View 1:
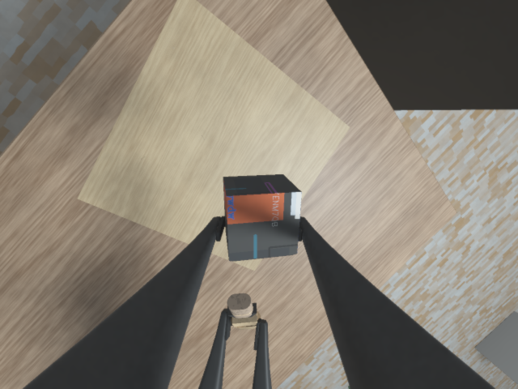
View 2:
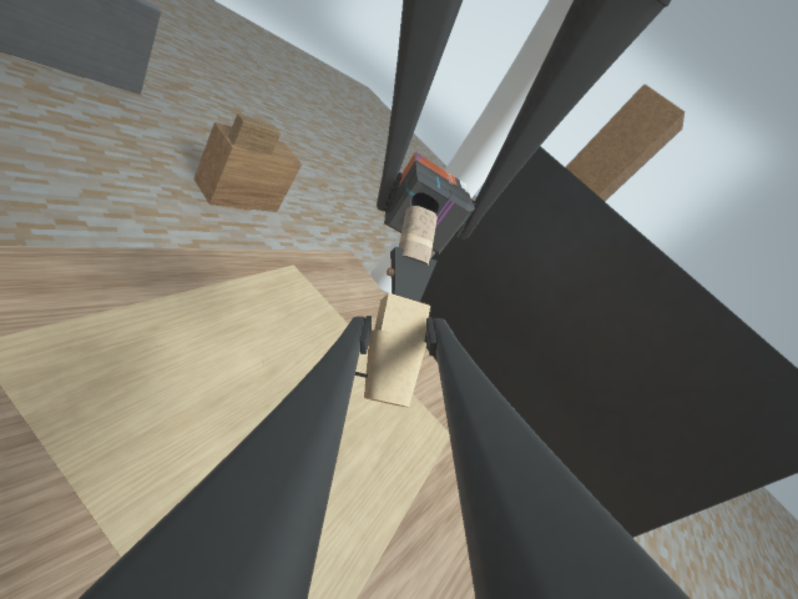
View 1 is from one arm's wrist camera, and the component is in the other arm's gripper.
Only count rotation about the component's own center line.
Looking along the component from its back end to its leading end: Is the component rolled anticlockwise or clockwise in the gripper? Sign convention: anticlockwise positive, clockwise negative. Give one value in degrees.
-21

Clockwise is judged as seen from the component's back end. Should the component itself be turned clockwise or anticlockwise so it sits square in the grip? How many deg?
Anticlockwise, 21°

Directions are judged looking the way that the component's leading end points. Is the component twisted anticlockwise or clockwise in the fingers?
Clockwise

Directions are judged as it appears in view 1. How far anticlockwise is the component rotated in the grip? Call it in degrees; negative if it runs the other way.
21
